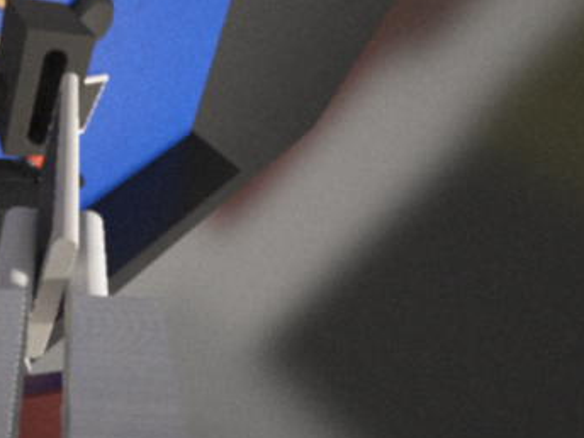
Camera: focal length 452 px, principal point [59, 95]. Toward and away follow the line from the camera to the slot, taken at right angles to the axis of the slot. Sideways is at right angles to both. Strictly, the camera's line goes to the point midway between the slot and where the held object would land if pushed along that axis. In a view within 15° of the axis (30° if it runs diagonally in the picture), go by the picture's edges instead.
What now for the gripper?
Tilt the held drive's rear end 16 degrees to the right and 8 degrees further from the camera, pivoting on its tip. Then guide it straight in.
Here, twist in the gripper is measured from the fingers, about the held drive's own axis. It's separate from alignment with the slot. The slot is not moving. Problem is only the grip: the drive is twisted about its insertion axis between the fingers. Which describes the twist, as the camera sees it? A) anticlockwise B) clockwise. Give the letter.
B
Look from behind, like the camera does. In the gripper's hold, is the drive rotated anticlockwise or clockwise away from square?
It's rotated clockwise by 10 degrees.
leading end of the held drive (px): [59, 120]
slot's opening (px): [45, 100]
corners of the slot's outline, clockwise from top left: [45, 49], [68, 51], [46, 145], [24, 145]
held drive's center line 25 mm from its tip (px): [57, 151]
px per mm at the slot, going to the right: 2.0
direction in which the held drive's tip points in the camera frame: [0.03, -0.46, 0.89]
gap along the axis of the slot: 24.2 mm
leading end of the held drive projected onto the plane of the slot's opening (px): [46, 96]
